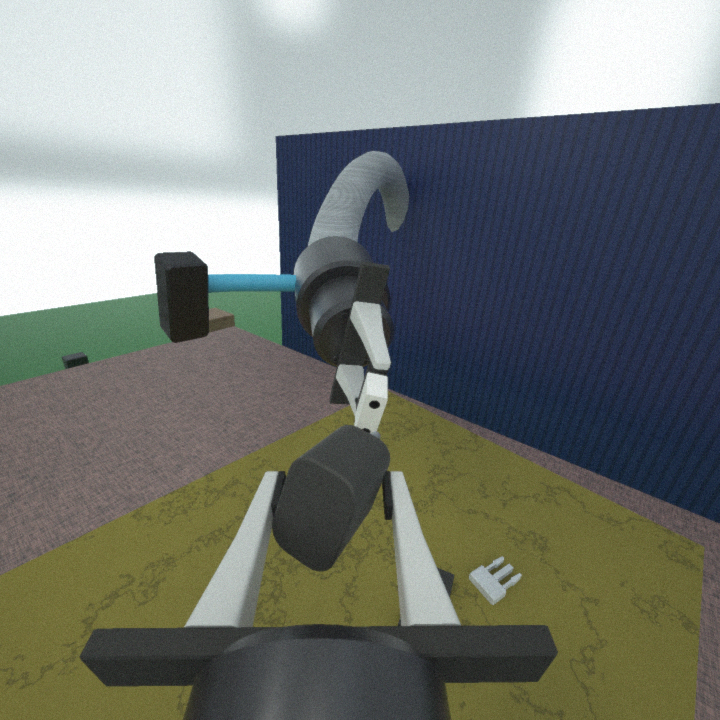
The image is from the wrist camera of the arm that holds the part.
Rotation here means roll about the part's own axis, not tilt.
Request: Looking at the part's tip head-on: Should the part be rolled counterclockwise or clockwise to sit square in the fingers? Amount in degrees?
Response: clockwise, 20 degrees
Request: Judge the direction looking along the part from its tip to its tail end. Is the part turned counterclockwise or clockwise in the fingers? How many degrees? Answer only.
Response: counterclockwise, 20 degrees
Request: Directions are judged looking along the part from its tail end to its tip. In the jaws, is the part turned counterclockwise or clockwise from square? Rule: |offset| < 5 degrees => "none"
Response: clockwise
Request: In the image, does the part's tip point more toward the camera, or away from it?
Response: away
